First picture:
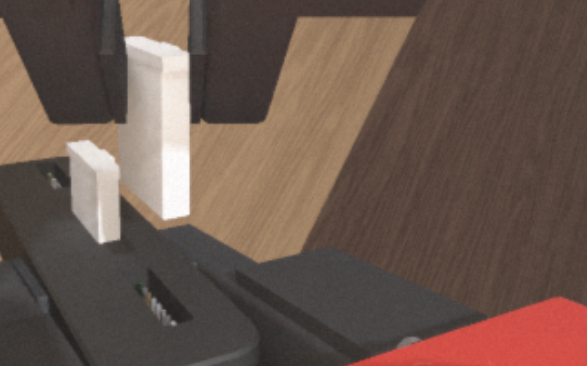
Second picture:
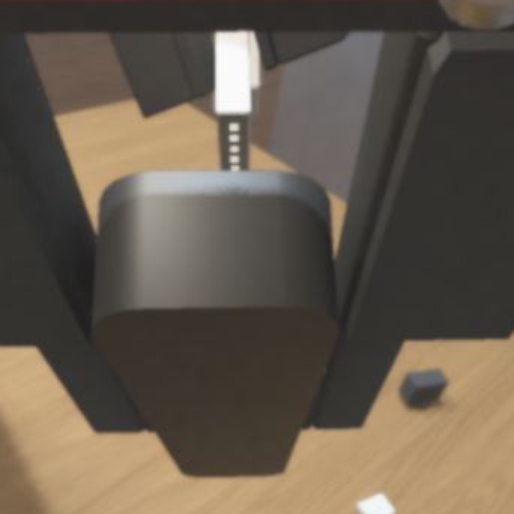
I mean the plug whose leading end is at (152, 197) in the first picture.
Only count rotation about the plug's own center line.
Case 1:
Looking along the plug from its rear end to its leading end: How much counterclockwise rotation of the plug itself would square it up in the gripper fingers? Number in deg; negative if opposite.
-24.7
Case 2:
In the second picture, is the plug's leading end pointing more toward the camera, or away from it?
Toward
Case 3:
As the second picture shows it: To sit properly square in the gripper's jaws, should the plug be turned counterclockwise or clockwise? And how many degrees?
24.7° counterclockwise
